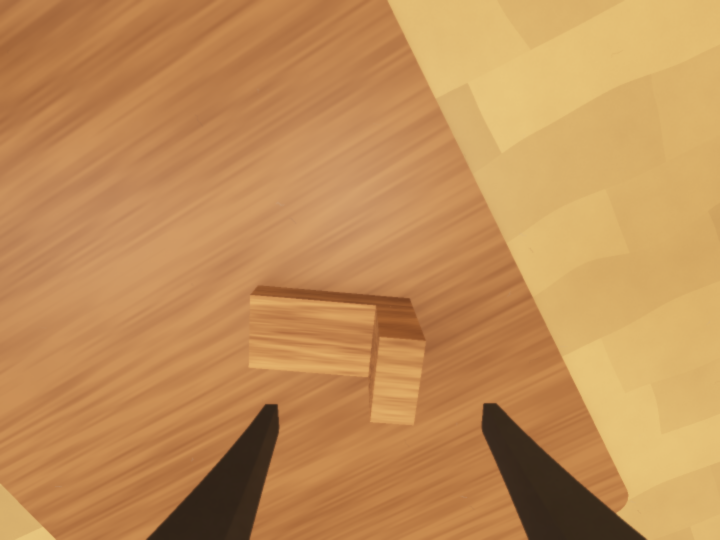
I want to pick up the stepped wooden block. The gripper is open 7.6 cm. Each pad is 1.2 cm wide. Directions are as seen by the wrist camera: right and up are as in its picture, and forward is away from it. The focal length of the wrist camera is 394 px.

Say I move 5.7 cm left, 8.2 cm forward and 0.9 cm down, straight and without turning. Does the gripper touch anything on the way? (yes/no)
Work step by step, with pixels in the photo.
Path of the gripper's tip: (380, 415) to (275, 379)
Height above the table: 8.3 cm to 0.6 cm
After 3.6 cm, a finger hits the stepped wooden block at (416, 403).
Answer: yes
